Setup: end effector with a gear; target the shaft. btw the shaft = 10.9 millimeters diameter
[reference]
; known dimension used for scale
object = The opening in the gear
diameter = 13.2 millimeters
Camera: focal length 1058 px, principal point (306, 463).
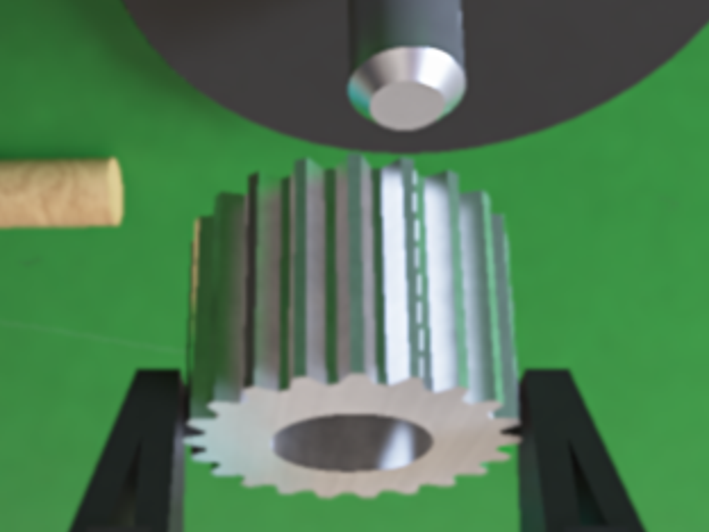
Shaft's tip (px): (407, 105)
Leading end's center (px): (348, 250)
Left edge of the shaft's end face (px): (369, 107)
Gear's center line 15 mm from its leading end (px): (351, 409)
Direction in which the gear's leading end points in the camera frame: [0.00, -0.94, 0.34]
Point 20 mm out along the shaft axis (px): (414, 295)
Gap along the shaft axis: 16.4 mm
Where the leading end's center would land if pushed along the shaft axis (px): (346, 95)

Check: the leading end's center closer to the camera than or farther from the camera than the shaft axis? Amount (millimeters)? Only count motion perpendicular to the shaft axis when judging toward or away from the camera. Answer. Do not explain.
Closer, 1.8 mm

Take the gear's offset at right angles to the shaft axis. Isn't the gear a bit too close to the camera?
Yes

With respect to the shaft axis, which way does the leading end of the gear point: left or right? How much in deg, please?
0 deg
